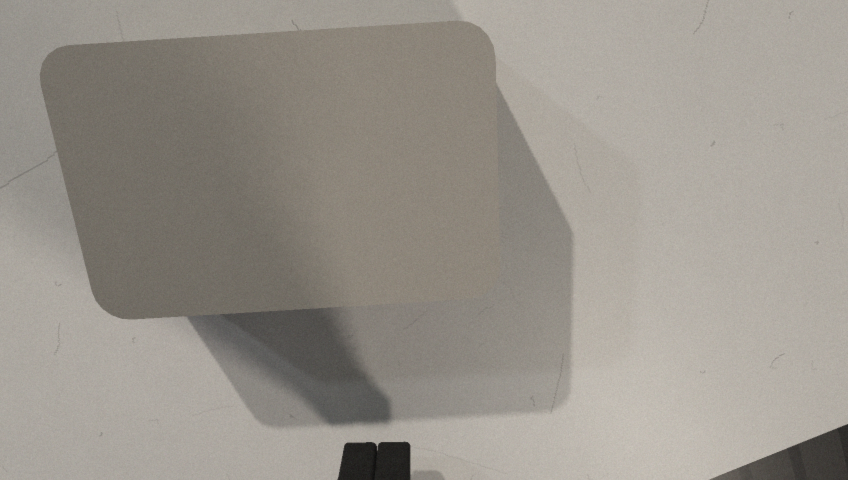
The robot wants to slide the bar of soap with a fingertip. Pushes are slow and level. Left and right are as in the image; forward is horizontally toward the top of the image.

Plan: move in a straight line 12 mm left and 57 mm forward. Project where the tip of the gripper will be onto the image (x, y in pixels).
(314, 224)

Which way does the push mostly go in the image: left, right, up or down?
up

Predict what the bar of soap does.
It slides along with almost no turn.
